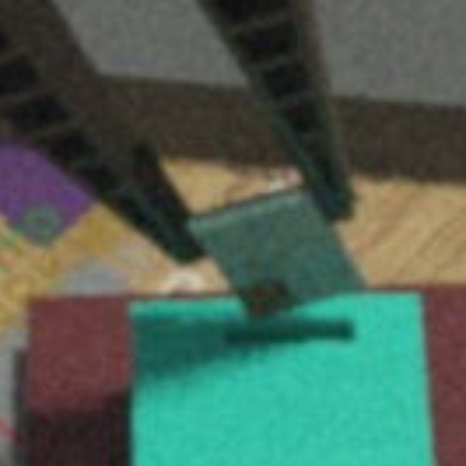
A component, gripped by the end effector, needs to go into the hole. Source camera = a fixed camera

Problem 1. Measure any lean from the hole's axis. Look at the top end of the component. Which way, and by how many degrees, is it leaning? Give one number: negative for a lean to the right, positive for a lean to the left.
+20.9°
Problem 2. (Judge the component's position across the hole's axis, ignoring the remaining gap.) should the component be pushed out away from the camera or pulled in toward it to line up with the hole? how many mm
pulled in toward the camera, 3.7 mm
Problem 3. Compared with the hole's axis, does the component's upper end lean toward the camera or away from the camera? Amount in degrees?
0.6° toward
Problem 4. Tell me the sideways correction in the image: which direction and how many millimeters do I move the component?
Left, 3.8 mm
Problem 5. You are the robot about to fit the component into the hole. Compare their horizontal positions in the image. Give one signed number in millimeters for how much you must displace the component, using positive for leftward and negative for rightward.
+3.8 mm
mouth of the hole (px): [289, 335]
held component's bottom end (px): [309, 301]
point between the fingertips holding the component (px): [266, 228]
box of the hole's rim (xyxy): [223, 325, 356, 345]
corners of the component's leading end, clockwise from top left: [251, 312], [368, 281], [368, 289], [251, 321]
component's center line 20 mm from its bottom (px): [271, 240]
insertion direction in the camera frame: [-0.01, 0.43, 0.90]
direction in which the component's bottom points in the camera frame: [0.35, 0.40, 0.85]
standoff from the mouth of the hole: 5.8 mm
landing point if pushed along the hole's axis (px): [309, 319]
